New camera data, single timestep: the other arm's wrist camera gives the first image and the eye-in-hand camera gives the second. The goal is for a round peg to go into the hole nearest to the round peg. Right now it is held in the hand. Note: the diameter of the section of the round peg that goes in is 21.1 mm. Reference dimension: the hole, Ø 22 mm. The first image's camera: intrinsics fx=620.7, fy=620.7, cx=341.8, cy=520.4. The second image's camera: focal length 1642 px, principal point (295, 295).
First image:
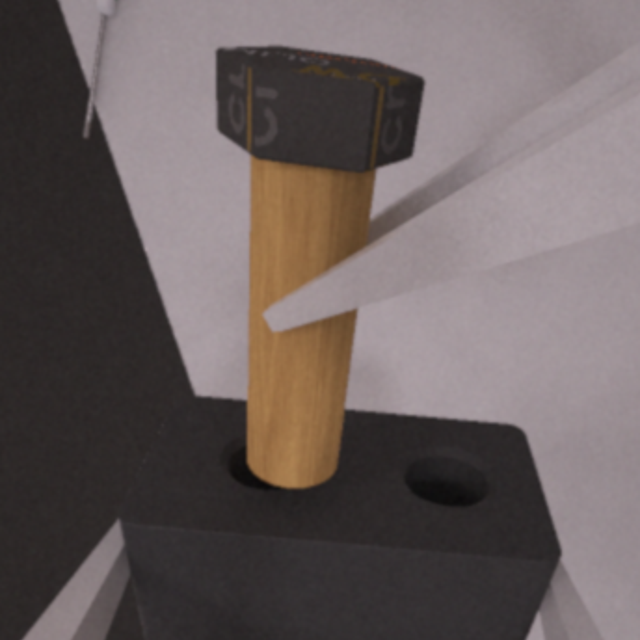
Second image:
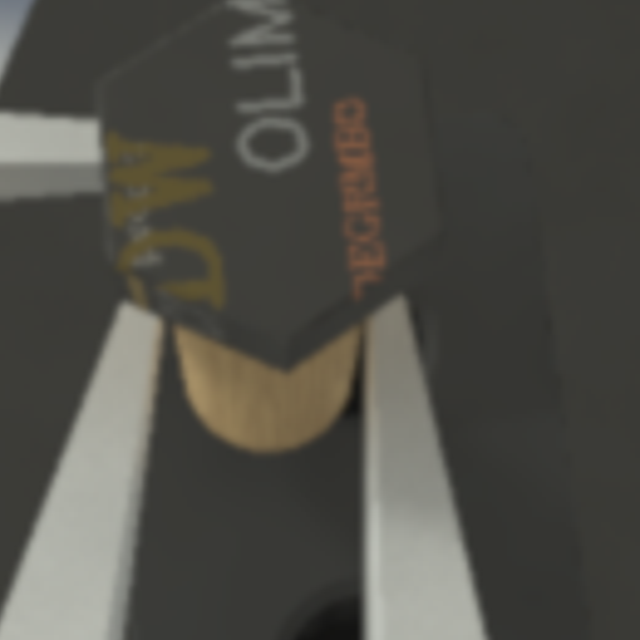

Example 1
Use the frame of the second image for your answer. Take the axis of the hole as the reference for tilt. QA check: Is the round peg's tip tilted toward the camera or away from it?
The tip is tilted 2.8° away from the camera.
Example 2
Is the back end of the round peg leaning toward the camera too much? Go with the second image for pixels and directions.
Yes
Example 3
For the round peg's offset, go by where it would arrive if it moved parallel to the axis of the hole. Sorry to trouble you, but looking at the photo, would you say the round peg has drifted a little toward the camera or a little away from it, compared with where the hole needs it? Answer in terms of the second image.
toward
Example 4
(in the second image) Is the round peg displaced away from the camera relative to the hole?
No
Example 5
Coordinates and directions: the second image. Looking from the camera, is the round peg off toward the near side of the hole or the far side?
Near side
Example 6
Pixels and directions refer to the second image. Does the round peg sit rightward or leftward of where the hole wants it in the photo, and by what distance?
Leftward, 8.8 mm
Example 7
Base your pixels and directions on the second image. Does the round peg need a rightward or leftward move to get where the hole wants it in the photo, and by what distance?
Rightward, 8.8 mm
